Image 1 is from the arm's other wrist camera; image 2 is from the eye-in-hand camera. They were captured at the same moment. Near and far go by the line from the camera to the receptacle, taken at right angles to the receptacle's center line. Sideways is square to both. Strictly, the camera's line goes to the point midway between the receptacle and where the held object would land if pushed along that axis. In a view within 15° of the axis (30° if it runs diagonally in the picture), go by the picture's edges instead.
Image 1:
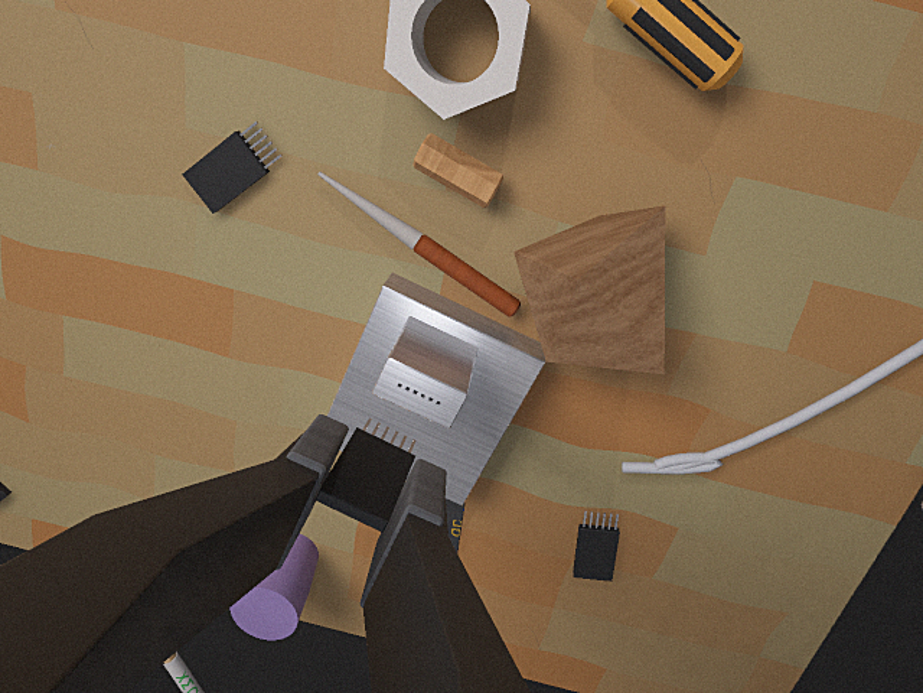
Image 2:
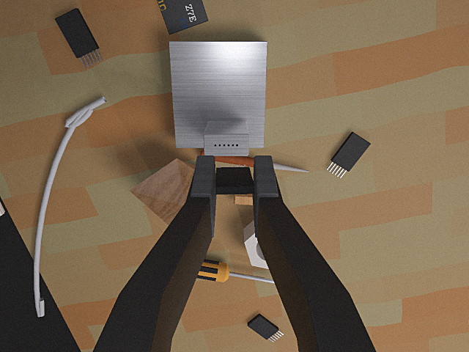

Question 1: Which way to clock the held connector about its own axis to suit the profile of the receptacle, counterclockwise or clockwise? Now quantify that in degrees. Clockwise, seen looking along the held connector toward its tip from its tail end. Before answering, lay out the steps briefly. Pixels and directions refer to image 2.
Across its tip, its midline runs from (218, 165) to (245, 165)
Matched to the receptacle, that would run from (218, 165) to (245, 165)
So it's rolled about 0°
Answer: 0°

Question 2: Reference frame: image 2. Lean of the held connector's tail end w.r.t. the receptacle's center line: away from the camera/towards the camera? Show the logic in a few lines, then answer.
Tip at (232, 165)
30 mm back along its center line: (234, 187)
If it were straight, that would be at (231, 189)
The difference has a component of 2.2 px towards the camera
At about 2.14 px/mm, that's 2.2 / 2.14 = 1.0 mm
Its tail end leans asin(1.0 / 30) = 2° that way, so its tip points away from the camera
Answer: towards

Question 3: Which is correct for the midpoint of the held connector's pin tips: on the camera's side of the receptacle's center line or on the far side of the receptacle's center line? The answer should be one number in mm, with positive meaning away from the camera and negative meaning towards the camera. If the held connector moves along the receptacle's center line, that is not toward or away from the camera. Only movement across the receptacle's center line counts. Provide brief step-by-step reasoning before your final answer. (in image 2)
Image 2: tip at (232, 165), receptacle at (226, 145)
Image 1: tip at (392, 430), receptacle at (419, 394)
Let g be the gap along the axis, d the offset away from image 2's camera, and s the offset to the right in image 2
s ≈ 3.7 mm
In image 2 it looks 10.1 mm out along the axis: 0.29 g + 0.96 d - 0.03 s = 10.1
In image 1 it looks 11.1 mm out along the axis: 0.49 g - 0.86 d - 0.13 s = 11.1
Solving: g = 27.6 mm, d = 2.3 mm
Answer: 2.3
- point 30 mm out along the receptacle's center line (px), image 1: (399, 448)
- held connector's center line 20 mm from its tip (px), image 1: (369, 474)
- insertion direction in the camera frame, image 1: [0.11, -0.40, 0.91]
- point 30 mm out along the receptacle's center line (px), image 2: (224, 162)
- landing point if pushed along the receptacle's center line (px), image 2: (232, 149)
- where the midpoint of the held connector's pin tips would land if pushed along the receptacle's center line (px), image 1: (411, 382)

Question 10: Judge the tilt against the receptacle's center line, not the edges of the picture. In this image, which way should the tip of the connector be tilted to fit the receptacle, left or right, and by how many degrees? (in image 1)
Left, 3 degrees

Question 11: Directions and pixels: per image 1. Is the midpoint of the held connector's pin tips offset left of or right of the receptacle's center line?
left
